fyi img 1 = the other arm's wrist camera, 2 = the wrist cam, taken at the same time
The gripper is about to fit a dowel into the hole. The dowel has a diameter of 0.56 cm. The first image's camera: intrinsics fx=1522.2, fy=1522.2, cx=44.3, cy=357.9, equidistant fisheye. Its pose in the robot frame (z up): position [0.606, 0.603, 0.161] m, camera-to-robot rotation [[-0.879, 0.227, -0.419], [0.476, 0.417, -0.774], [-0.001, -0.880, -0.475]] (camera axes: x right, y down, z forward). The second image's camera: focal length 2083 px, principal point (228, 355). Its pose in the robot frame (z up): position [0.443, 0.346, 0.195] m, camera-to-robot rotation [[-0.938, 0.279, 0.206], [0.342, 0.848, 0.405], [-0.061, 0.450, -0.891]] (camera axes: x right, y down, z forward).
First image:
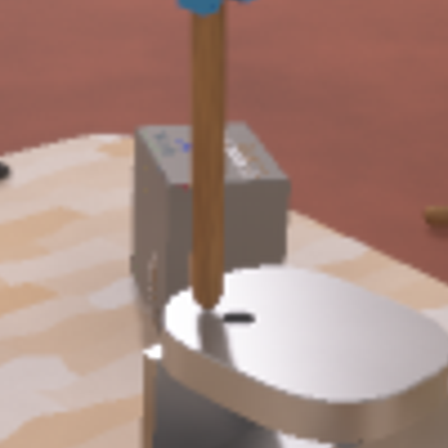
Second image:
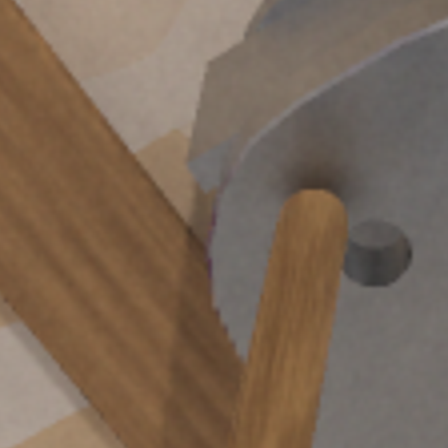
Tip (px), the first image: (207, 306)

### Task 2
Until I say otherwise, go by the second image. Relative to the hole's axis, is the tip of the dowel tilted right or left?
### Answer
Right

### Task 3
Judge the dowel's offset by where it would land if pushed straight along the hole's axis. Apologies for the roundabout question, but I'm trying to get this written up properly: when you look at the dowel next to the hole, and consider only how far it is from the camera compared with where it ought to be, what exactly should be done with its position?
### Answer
Move it farther from the camera

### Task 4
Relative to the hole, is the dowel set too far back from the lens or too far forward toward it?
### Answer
Too far forward toward the lens, 4.2 mm.
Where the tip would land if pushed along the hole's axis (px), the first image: (207, 309)
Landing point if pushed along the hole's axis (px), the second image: (316, 204)
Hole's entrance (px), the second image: (374, 253)
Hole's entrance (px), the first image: (238, 317)

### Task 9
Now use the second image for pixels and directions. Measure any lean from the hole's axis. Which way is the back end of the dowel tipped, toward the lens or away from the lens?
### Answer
Away from the lens

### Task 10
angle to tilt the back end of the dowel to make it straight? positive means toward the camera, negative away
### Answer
+8°
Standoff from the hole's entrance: 0.5 mm
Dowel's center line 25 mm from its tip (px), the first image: (208, 185)
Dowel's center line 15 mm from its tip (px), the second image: (296, 312)
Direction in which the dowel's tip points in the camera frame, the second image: [0.14, -0.57, 0.81]
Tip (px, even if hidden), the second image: (316, 206)

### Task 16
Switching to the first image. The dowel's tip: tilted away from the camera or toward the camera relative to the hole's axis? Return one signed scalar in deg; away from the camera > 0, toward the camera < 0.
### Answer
+9

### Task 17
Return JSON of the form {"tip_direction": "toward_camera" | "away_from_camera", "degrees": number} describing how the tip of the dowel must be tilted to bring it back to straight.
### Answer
{"tip_direction": "toward_camera", "degrees": 9}
